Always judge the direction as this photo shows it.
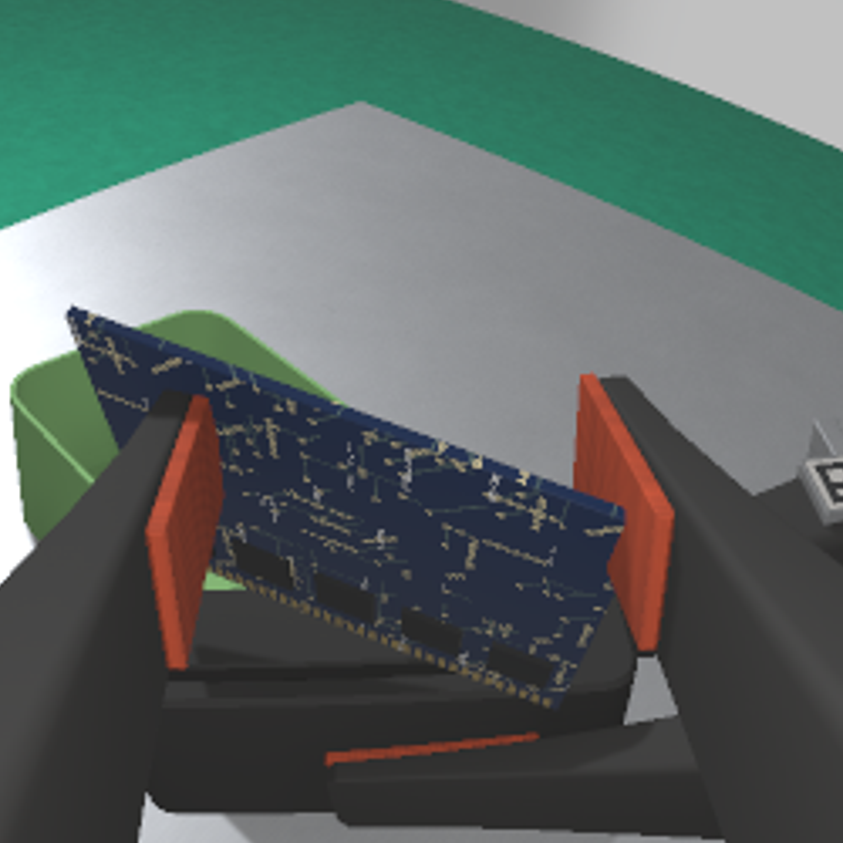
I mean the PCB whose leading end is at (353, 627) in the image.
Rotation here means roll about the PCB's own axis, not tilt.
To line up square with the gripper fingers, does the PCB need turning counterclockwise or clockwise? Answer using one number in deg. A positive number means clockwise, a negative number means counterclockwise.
-25
